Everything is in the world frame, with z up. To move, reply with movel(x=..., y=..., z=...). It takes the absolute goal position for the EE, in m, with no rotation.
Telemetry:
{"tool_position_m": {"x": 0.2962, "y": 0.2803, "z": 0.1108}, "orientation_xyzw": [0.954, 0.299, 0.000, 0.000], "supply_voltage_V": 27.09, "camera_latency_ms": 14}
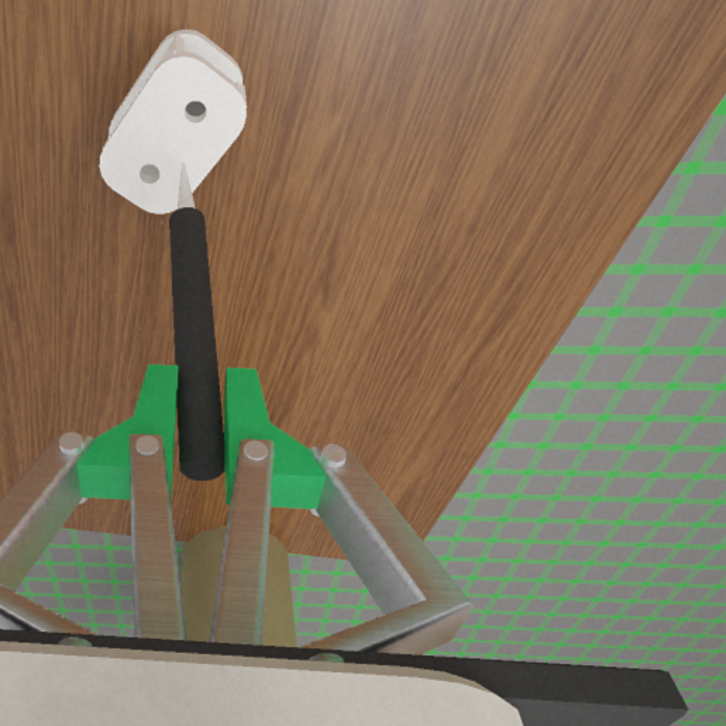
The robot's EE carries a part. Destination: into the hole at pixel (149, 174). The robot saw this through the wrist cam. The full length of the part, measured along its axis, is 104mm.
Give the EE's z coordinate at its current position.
0.1108 m

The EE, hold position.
movel(x=0.2962, y=0.2803, z=0.1108)
